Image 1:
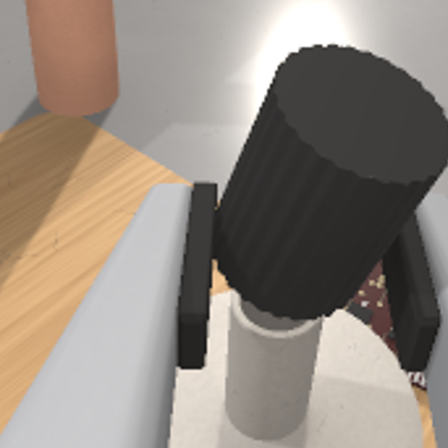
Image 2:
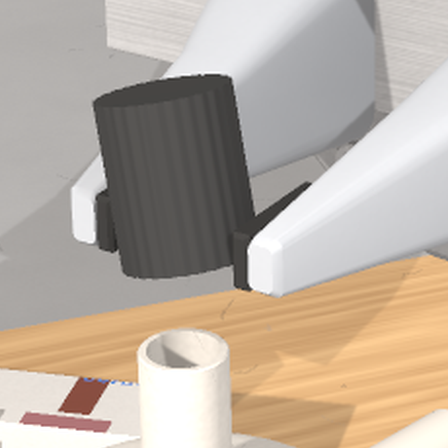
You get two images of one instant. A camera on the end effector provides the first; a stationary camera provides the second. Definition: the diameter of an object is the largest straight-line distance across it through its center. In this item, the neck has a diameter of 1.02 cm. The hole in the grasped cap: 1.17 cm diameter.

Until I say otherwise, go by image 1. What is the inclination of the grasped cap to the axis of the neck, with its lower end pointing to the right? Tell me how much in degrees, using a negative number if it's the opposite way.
-15
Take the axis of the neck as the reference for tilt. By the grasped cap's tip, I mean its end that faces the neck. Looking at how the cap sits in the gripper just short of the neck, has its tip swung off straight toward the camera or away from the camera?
Its tip has swung 5° away from the camera.
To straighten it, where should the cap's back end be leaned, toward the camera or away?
It should be leaned away from the camera.
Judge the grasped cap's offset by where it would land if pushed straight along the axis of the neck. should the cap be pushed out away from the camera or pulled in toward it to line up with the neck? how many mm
pushed out away from the camera, 2.2 mm
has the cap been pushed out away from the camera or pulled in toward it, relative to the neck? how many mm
pulled in toward the camera, 2.2 mm
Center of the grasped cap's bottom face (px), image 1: (287, 247)
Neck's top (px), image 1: (278, 298)
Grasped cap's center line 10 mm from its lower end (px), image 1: (325, 180)
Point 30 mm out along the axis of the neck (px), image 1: (305, 59)
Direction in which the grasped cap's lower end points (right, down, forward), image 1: [-0.35, 0.72, 0.60]
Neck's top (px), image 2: (183, 349)
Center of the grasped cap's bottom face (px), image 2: (191, 258)
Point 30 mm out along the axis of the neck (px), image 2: (174, 100)
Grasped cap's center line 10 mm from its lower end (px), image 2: (176, 170)
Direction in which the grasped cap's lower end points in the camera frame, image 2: [0.16, 0.98, 0.14]
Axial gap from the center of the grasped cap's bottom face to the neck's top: 10.2 mm
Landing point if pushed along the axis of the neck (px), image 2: (194, 340)
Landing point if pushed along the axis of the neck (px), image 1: (279, 315)
